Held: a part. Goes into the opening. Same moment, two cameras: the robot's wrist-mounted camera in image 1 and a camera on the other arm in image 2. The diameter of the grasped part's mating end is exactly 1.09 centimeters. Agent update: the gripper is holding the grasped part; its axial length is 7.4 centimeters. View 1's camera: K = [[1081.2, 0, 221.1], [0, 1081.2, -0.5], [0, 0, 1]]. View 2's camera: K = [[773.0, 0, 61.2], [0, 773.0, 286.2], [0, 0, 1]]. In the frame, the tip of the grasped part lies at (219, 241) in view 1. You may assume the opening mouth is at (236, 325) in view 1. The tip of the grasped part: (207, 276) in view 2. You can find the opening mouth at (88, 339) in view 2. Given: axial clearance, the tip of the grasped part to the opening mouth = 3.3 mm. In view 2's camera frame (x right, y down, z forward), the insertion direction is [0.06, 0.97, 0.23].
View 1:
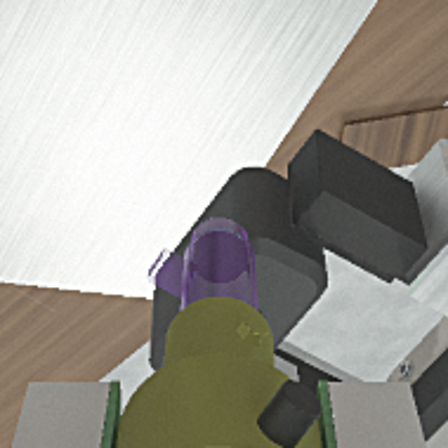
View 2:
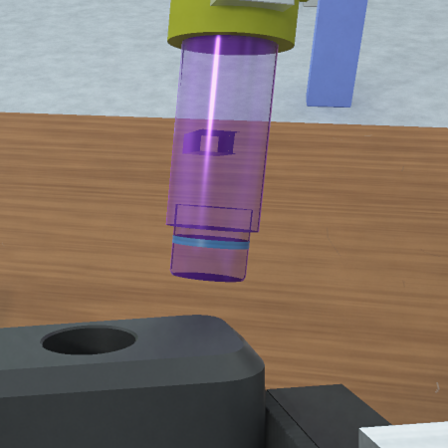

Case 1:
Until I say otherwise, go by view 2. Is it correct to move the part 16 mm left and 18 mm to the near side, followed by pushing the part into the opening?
No. Tilt the part's back end 7° left and 7° to the near side, pivoting on its tip. Then make that move, and guide it straight in.
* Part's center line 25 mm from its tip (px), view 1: (219, 316)
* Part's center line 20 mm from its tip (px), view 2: (220, 136)
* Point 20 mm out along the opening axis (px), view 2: (79, 179)
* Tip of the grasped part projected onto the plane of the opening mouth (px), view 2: (207, 298)
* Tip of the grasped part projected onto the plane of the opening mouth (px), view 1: (219, 231)

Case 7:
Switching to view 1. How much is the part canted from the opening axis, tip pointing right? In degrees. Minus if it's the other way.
0
